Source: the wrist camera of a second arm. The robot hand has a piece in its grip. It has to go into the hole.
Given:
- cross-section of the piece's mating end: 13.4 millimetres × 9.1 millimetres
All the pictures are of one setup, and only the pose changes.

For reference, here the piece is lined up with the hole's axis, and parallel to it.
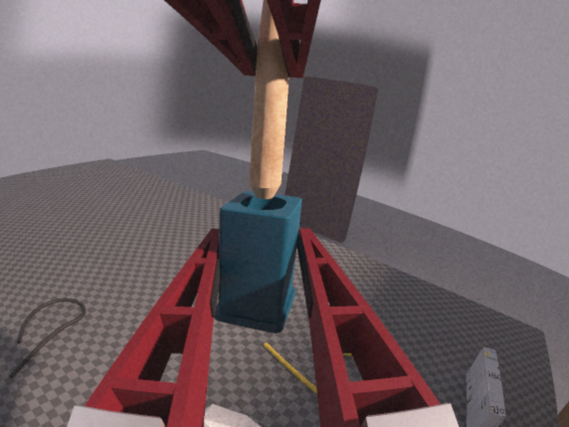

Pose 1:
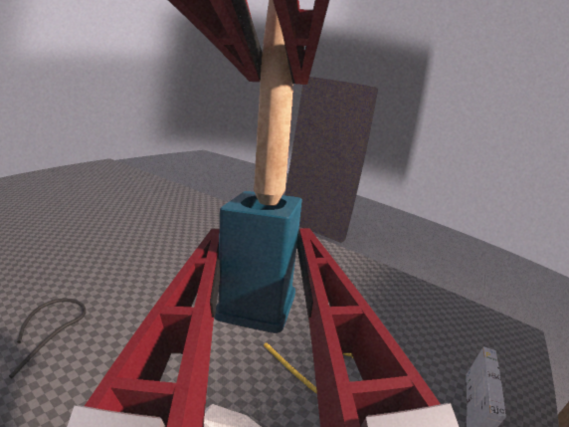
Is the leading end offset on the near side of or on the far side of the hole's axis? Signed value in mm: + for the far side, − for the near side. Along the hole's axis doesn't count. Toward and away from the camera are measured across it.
0
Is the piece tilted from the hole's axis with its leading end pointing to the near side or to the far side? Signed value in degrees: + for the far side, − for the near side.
0
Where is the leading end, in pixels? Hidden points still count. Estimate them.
(268, 201)
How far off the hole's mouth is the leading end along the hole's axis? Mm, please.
0 mm
